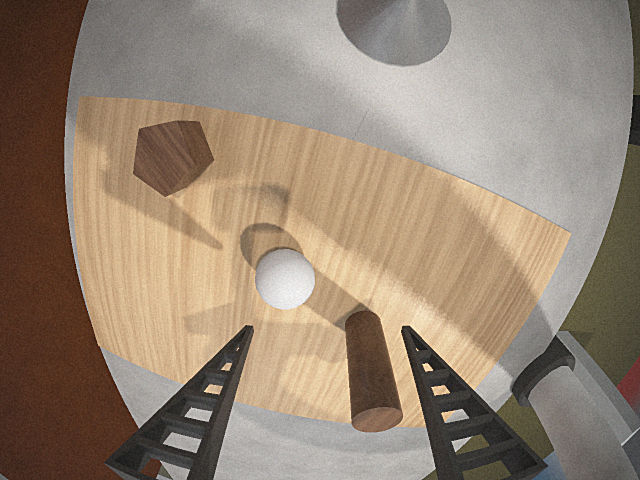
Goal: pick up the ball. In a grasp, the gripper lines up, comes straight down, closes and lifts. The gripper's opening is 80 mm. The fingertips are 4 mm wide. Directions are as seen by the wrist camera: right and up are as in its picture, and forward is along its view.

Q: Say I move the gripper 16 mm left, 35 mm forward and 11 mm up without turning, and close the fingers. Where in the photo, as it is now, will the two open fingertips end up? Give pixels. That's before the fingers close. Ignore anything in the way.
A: (242, 295) and (363, 297)

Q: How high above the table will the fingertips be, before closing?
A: 15 mm

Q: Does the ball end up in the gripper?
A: No.

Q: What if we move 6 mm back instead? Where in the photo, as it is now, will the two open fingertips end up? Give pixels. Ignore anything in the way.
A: (251, 332) and (405, 332)
